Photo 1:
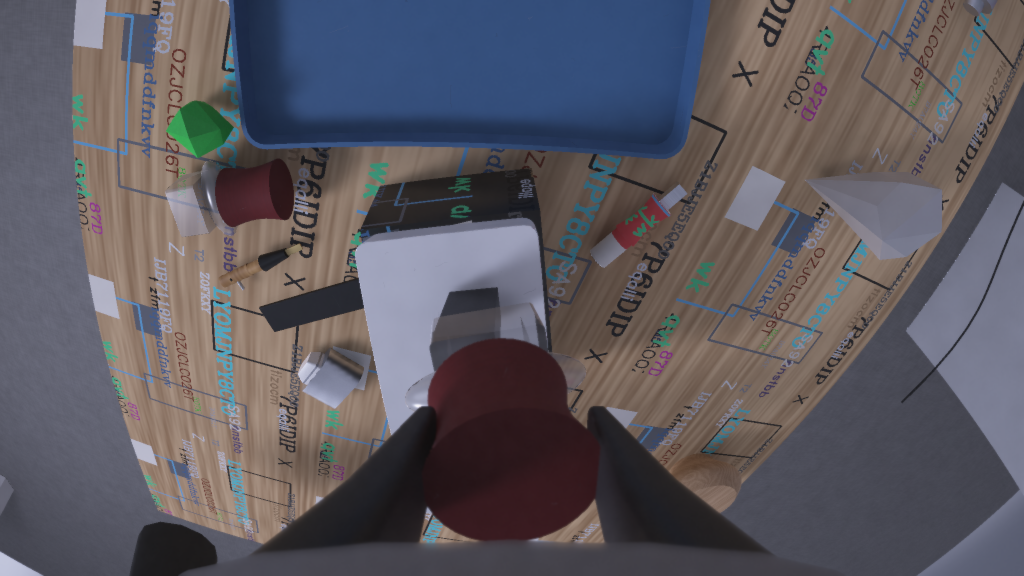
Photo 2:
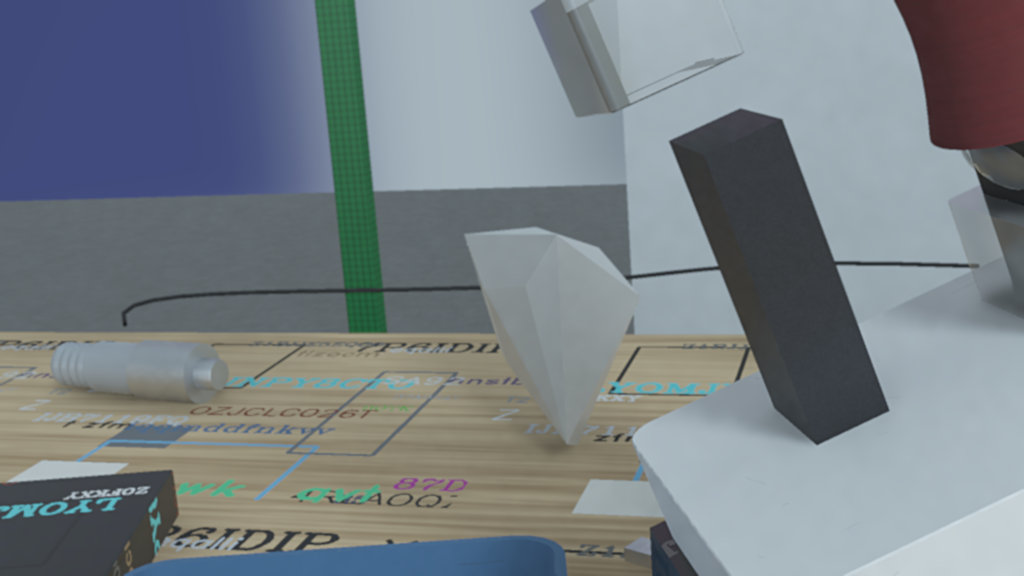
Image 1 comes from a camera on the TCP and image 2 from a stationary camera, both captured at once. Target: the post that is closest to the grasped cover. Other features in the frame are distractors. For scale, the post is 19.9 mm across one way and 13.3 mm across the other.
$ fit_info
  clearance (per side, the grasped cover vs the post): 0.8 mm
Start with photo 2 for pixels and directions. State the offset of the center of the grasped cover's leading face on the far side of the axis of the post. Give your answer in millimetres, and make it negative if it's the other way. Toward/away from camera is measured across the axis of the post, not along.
6.7

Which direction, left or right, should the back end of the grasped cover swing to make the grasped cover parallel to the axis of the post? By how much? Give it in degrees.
1.4° right

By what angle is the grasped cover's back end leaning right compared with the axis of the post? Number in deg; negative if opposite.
-1.4

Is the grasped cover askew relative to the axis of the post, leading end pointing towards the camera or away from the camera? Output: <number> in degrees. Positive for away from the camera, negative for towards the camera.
-5.9

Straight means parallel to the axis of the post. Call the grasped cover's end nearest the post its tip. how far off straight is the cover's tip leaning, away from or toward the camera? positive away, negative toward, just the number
-5.9°

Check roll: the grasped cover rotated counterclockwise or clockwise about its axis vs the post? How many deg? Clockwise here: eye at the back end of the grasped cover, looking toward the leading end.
2.2° counterclockwise

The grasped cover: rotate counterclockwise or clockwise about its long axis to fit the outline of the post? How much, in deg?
2.2° clockwise

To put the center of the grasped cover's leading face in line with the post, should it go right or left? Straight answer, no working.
right

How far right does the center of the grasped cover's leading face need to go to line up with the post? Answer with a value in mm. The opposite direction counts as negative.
7.5

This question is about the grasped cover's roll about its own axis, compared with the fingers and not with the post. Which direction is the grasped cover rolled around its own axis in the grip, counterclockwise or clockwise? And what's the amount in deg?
8.0° counterclockwise

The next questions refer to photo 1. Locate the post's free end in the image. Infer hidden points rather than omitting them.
(465, 354)

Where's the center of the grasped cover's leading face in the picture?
(488, 346)

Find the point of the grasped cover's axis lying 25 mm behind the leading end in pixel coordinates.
(495, 383)

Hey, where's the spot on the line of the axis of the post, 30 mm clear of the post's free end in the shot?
(456, 398)

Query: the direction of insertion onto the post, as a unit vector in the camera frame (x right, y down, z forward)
[-0.01, -0.27, 0.96]

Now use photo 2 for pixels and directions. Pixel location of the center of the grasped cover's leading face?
(655, 87)

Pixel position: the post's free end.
(722, 130)

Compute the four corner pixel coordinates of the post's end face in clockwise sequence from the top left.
(668, 140), (740, 108), (782, 118), (703, 154)

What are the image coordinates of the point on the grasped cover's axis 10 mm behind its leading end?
(631, 29)

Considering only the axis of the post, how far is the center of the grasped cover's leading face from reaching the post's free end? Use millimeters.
9.4 mm

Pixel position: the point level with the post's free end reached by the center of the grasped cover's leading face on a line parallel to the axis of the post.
(676, 139)

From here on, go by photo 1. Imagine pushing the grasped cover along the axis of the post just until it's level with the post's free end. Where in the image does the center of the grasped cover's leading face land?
(489, 335)

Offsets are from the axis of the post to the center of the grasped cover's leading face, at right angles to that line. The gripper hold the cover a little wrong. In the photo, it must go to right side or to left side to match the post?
Left side

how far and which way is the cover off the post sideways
6.5 mm right
